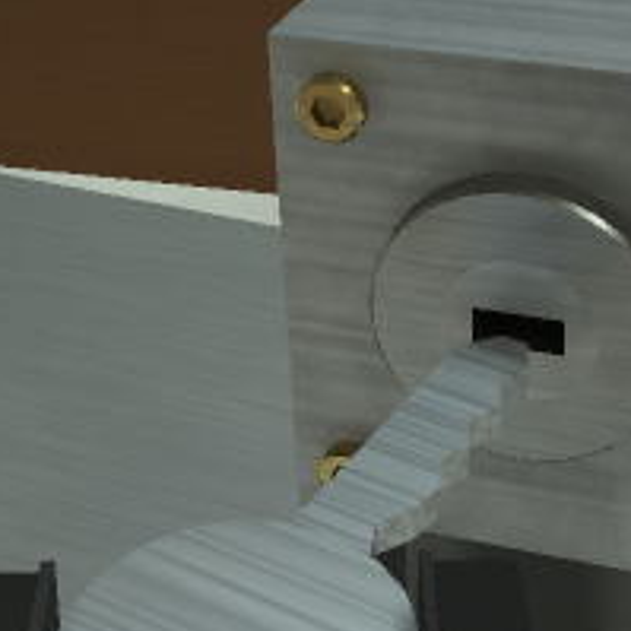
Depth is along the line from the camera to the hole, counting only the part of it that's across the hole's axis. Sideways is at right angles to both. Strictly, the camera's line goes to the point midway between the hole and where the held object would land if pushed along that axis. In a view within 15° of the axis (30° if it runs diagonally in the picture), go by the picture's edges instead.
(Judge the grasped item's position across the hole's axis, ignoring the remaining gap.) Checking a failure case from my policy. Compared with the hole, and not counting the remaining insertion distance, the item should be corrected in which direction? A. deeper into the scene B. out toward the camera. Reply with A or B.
B
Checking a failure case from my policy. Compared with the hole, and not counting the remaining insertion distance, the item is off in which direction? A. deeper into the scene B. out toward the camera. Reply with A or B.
A
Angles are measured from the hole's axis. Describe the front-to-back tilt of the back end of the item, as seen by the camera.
Leaning away from the camera
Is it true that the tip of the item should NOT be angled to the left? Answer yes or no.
no
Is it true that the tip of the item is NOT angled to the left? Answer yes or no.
yes
